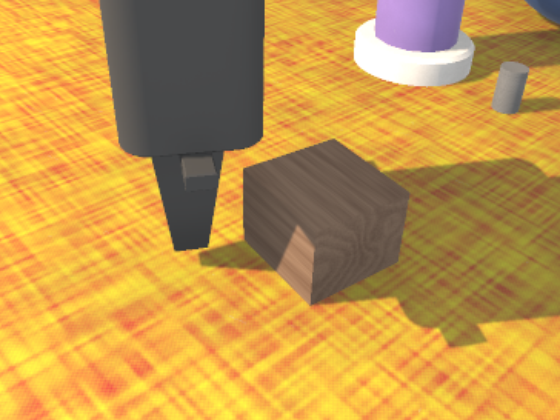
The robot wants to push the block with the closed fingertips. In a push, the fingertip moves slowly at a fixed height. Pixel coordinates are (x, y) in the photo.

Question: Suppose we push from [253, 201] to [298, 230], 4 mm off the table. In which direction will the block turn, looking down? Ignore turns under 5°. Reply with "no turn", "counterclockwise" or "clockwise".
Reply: no turn
